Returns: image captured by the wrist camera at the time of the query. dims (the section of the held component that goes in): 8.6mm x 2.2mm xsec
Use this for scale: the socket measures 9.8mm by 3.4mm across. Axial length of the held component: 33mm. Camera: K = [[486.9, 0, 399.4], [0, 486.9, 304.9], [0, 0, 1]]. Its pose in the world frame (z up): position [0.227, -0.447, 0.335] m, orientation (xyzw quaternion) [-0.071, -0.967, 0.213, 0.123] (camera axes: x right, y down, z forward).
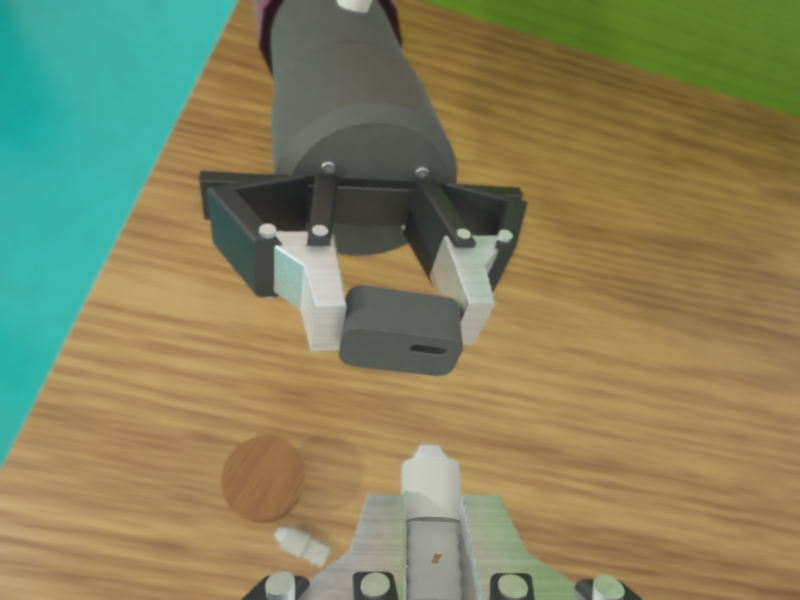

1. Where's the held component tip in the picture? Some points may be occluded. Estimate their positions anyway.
(429, 446)
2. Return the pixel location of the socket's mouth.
(428, 350)
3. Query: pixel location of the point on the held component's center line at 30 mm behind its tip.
(433, 583)
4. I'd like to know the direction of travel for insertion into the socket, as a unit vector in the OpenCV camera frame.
[0.01, -0.75, 0.66]
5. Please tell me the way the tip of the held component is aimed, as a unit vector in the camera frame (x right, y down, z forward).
[0.01, -0.75, 0.66]
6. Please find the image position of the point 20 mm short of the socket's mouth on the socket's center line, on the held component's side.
(430, 413)
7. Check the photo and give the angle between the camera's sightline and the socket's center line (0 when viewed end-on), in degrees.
54°
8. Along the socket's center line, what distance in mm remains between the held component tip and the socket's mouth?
28.9 mm
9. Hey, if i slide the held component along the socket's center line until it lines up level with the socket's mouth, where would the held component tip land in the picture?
(426, 351)
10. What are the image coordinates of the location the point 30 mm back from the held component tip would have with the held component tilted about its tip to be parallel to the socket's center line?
(433, 583)
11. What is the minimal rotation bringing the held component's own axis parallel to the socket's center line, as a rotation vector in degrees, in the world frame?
[0, 0, 0]
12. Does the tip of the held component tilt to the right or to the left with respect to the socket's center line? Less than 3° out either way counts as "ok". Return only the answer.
ok
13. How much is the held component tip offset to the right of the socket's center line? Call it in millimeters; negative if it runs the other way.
-0.5
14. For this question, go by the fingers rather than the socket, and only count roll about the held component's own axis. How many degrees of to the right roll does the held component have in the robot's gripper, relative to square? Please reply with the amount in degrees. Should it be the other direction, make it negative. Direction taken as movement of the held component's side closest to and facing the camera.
3
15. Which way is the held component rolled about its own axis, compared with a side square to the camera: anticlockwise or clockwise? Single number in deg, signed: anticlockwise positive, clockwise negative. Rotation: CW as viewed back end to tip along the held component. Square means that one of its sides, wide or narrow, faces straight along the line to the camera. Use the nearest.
-7
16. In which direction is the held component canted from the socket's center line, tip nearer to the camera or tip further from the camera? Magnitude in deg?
0°
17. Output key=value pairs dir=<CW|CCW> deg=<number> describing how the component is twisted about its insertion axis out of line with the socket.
dir=CCW deg=8
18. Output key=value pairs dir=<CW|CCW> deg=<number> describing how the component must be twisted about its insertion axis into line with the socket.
dir=CW deg=8
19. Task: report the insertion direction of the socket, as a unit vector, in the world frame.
[-0.25, -0.93, -0.26]
